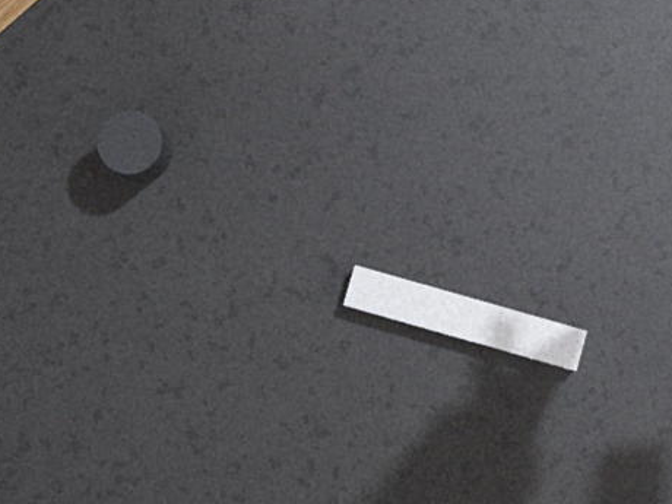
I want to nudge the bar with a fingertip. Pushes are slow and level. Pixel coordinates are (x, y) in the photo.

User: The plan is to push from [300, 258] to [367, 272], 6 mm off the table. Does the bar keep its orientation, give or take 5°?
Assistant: Yes
